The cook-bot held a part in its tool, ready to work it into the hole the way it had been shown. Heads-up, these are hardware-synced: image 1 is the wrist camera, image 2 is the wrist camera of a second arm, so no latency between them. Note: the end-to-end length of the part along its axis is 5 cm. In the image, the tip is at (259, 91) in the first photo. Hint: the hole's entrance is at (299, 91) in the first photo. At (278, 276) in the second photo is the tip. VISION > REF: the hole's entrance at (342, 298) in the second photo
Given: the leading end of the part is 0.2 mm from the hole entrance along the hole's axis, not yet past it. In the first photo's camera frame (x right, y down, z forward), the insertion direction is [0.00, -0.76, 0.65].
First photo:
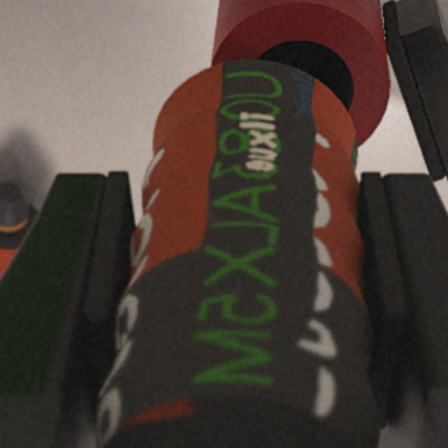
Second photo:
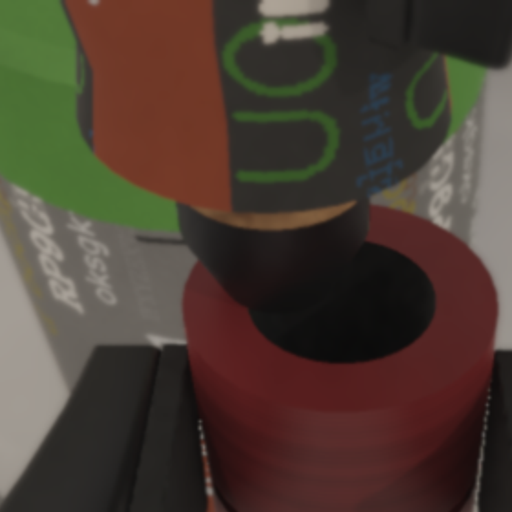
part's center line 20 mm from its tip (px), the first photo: (252, 207)
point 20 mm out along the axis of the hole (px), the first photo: (299, 209)
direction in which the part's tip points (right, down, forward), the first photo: [0.00, -0.75, 0.66]
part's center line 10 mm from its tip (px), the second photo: (269, 131)
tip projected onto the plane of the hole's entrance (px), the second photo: (279, 279)
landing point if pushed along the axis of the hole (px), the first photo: (259, 90)

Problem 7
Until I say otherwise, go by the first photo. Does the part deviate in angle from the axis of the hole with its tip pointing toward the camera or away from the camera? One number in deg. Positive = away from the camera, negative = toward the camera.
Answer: 1

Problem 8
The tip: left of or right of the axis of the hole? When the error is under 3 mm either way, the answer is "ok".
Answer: left

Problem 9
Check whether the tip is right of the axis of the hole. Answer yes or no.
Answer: no

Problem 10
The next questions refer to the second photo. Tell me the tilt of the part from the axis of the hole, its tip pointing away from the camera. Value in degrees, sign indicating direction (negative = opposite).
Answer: -1

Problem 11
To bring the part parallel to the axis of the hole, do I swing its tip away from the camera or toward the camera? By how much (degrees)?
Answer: 1 deg away
